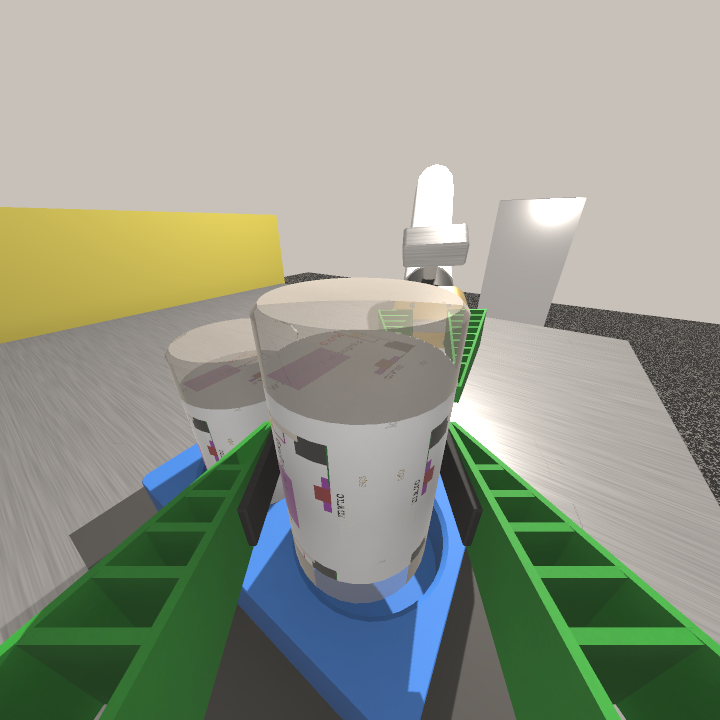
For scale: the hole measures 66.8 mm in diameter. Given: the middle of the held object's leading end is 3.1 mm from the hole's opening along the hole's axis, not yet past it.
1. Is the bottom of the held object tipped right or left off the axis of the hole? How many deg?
0 degrees

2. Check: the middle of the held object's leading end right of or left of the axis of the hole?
Left

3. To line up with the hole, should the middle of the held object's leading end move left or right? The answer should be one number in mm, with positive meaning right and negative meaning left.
+4.4

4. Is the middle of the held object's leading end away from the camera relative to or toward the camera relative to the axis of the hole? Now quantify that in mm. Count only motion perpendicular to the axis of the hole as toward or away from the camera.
Toward, 3.7 mm

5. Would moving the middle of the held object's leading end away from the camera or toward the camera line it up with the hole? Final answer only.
Away

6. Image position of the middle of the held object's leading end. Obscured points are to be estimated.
[359, 524]

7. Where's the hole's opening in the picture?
[369, 520]

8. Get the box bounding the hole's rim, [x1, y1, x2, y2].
[297, 463, 443, 613]

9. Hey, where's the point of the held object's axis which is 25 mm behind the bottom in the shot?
[359, 487]

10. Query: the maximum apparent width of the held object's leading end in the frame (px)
124 px

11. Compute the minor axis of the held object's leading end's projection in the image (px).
120 px

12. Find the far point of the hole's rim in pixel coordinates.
[369, 463]

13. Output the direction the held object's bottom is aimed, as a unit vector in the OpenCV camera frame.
[0.00, 0.89, 0.46]

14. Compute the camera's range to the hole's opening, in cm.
14.5 cm

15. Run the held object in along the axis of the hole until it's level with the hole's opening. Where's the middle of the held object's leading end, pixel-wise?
[359, 528]

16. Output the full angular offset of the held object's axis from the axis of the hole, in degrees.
0 degrees
